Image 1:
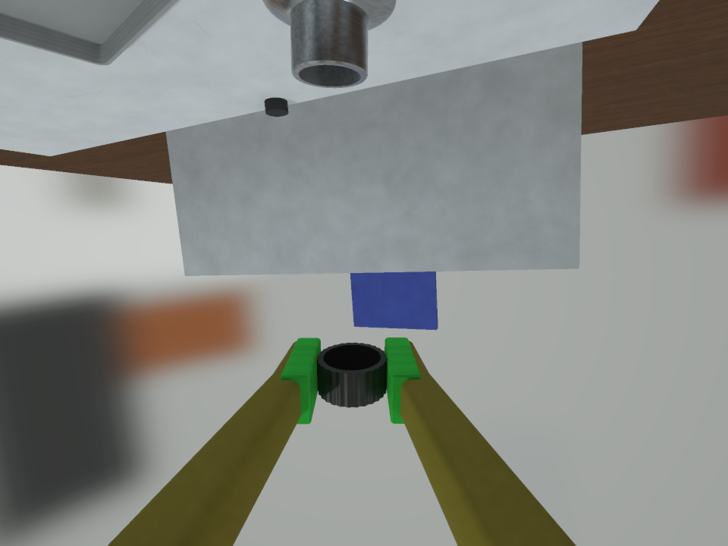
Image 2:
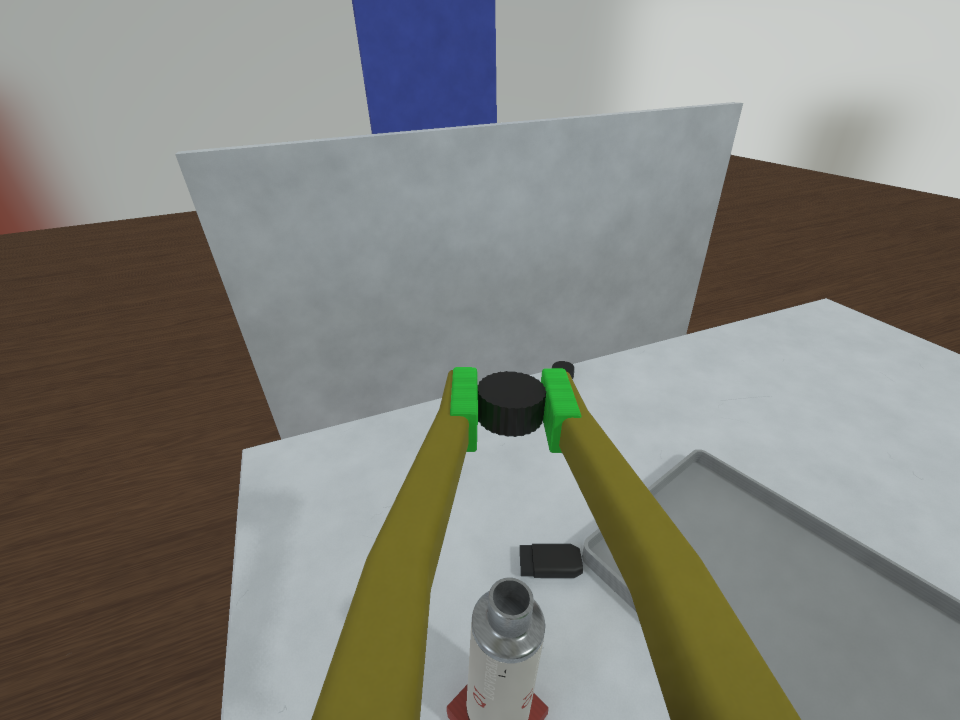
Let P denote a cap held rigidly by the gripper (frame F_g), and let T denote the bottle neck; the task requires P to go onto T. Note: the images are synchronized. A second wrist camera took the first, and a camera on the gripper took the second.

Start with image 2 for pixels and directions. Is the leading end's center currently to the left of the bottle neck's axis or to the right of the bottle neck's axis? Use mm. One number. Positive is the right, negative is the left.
-8.3

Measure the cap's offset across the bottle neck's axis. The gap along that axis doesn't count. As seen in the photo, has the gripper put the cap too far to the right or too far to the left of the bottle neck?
It has put it too far to the left.

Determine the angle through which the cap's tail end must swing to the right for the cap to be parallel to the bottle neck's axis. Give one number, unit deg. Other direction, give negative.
1.0

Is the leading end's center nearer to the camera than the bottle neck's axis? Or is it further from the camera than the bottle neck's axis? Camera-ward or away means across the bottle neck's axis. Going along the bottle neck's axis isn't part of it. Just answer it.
further

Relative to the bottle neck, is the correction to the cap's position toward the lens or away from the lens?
Toward the lens
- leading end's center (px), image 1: (352, 356)
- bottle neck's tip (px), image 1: (329, 76)
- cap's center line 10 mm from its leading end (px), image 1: (352, 382)
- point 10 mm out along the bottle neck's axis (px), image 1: (330, 117)
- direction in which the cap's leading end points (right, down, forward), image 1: [0.00, -0.98, -0.20]
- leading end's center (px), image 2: (509, 415)
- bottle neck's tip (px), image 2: (511, 597)
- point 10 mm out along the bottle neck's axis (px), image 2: (513, 582)
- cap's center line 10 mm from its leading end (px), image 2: (511, 393)
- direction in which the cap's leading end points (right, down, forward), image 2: [-0.02, 0.88, 0.48]
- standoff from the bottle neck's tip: 85.9 mm
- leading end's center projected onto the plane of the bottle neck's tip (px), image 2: (495, 566)
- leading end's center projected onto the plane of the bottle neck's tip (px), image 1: (354, 94)

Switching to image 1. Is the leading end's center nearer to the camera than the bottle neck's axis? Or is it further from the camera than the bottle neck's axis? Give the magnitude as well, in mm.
14.6 mm further
